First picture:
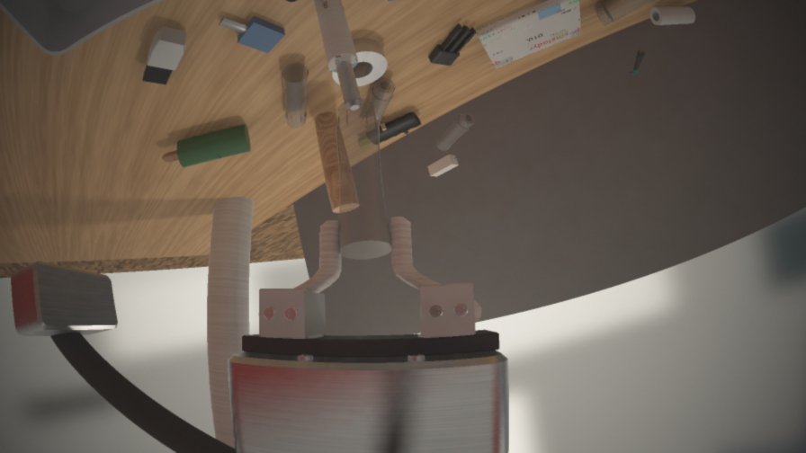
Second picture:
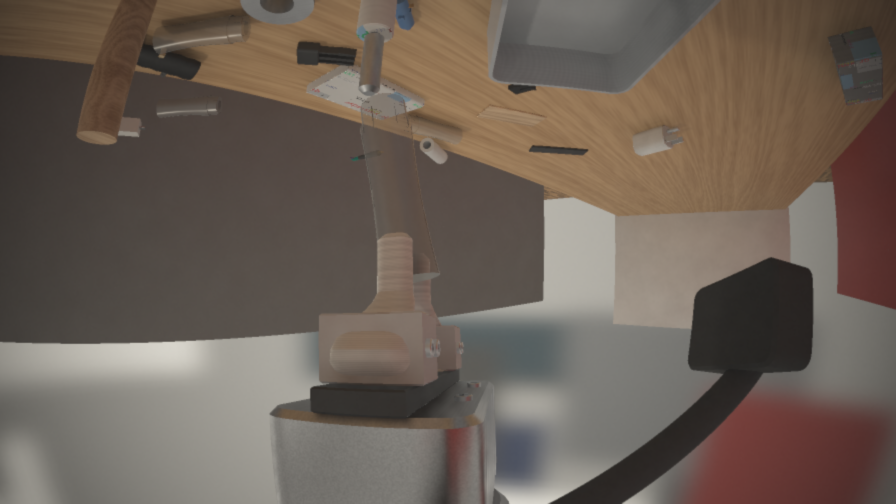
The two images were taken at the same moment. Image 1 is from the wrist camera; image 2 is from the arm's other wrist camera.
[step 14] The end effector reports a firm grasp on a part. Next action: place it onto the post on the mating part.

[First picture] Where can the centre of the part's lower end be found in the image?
(356, 111)

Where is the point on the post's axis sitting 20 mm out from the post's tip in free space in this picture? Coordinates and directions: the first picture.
(363, 142)

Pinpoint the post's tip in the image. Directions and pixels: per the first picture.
(354, 107)

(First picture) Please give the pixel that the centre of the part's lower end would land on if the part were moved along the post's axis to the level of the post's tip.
(353, 101)

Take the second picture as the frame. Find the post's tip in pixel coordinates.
(368, 93)

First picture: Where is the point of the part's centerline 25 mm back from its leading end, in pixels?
(358, 153)

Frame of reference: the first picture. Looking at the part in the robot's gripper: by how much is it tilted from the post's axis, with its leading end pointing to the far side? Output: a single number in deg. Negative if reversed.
+13.2

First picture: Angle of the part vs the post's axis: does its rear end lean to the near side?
Yes

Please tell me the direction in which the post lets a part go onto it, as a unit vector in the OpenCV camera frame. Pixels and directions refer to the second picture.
[0.02, -1.00, 0.04]

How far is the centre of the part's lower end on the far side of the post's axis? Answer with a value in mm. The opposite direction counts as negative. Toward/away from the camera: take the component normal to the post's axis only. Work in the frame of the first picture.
-6.2

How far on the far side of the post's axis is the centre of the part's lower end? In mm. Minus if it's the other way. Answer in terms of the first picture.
-6.2

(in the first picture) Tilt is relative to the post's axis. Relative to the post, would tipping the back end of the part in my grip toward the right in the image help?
Yes

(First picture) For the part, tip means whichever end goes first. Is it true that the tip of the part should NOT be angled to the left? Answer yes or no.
no

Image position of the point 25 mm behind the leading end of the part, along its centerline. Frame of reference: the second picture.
(391, 161)

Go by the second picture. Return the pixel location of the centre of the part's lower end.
(382, 106)

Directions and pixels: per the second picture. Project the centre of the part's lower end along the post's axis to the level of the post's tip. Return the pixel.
(383, 92)

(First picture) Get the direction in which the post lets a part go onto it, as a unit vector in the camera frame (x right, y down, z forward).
[-0.26, -0.95, 0.19]

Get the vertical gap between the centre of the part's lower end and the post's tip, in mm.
5.9

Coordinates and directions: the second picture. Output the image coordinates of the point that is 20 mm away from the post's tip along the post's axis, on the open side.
(364, 139)

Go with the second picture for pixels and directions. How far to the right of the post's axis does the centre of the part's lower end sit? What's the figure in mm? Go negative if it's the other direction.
+6.0

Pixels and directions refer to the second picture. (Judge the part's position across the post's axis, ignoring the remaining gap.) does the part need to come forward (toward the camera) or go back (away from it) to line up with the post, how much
back, 1.5 mm
